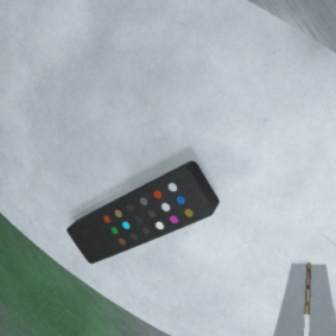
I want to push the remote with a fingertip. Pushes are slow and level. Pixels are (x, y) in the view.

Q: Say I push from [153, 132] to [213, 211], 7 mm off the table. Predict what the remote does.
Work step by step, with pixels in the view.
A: In the view, it goes mostly down.
The center of mass is at [133, 219].
The push's line passes right of the center of mass.
Pushing down, right of the center of mass, turns it clockwise.
Answer: It slides, and turns clockwise by about 25° (seen from above).
